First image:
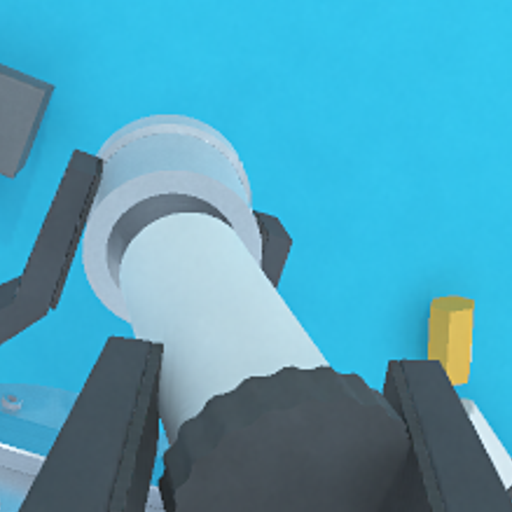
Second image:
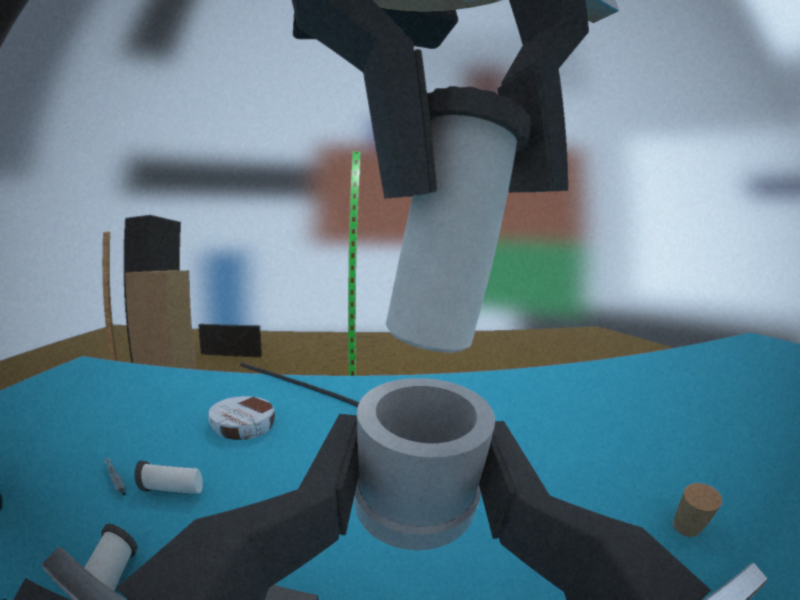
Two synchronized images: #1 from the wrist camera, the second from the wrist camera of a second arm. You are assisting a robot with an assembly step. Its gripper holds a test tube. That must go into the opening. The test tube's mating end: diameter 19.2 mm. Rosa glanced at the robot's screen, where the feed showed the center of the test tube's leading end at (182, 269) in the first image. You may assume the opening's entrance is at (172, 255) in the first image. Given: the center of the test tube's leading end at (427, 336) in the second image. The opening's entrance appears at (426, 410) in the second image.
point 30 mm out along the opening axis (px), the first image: (181, 347)
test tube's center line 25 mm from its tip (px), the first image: (226, 359)
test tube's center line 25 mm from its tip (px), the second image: (454, 222)
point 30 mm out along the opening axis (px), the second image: (439, 277)
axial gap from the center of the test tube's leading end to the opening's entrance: 16.1 mm
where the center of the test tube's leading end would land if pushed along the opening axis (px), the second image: (422, 398)
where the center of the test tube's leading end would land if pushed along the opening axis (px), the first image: (178, 227)
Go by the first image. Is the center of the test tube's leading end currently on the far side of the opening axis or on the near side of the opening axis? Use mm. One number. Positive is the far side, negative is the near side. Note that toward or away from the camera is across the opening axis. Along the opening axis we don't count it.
-5.0
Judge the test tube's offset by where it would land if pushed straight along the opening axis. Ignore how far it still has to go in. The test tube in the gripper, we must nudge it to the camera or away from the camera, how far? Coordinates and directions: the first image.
Away from the camera, 5.0 mm.
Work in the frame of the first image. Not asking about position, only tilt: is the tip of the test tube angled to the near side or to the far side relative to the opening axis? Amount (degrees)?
near side, 1 deg
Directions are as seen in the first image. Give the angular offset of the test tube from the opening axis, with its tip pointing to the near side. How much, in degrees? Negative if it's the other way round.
+1
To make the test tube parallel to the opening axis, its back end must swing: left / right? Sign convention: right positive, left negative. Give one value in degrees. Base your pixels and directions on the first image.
-9
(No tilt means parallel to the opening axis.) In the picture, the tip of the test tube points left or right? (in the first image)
left
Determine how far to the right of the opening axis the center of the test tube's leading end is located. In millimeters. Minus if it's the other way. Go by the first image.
+1.4
